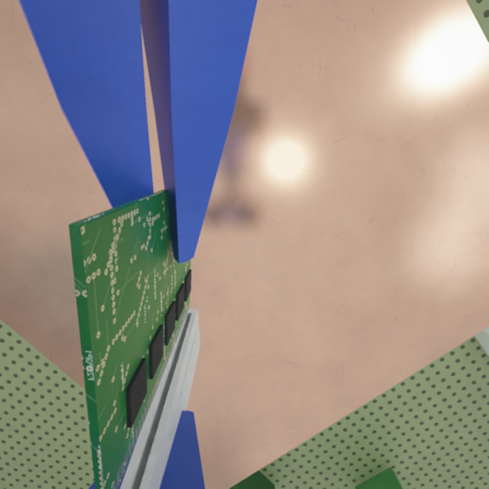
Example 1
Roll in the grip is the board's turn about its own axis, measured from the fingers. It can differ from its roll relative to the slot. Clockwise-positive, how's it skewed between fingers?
+31°

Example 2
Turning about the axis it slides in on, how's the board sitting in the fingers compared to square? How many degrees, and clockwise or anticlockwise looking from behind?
31 degrees clockwise

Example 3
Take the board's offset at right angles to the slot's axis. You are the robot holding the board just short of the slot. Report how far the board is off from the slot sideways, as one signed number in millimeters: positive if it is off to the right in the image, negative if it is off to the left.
-1.8 mm

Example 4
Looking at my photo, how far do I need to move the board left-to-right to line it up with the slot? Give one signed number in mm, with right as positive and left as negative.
+1.8 mm

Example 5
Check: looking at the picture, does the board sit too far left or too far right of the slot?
Too far left

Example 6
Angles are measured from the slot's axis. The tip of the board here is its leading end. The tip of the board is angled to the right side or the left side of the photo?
It is angled to the left side.

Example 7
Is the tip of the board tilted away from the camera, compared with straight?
No

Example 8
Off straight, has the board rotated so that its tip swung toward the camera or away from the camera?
Toward the camera

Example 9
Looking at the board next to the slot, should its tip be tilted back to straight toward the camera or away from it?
Its tip should be tilted back away from the camera.

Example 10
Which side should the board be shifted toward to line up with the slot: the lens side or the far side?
the far side
